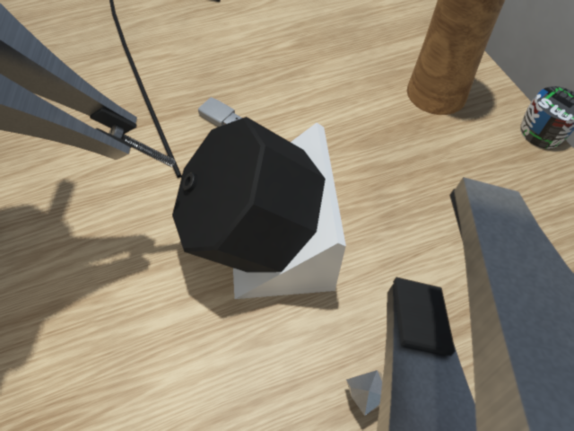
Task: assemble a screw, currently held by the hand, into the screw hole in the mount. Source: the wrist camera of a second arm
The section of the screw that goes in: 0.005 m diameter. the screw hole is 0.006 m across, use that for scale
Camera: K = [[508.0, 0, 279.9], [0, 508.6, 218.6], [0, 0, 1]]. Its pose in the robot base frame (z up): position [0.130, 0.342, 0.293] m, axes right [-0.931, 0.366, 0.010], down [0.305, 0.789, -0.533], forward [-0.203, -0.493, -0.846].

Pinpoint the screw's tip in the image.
(173, 163)
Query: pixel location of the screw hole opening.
(187, 181)
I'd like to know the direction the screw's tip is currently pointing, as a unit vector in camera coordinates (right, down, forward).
[0.71, 0.36, 0.60]
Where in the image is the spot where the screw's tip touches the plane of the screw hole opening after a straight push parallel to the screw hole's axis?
(198, 175)
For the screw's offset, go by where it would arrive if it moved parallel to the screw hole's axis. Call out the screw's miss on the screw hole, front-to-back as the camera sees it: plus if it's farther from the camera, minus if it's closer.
-9.3 mm
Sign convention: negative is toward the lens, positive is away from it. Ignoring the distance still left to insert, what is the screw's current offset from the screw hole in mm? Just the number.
-9.3
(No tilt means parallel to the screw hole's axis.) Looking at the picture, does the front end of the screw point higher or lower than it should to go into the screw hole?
lower
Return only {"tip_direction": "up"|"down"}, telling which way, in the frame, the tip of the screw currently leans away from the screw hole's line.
{"tip_direction": "down"}
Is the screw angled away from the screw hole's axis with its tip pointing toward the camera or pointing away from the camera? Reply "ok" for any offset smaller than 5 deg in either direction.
ok
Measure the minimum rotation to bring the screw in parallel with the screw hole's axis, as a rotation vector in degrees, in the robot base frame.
[-2, 1, 2]
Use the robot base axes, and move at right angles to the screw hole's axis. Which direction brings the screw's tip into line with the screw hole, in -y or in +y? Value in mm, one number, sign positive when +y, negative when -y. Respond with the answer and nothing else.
-4.1
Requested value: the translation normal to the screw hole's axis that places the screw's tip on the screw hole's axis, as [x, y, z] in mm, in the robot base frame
[6.5, -4.1, -7.8]
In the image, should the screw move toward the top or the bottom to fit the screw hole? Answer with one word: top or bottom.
bottom
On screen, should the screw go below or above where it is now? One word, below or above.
below
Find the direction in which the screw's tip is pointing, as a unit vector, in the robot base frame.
[-0.68, 0.24, -0.69]
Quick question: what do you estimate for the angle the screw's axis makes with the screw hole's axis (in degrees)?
3
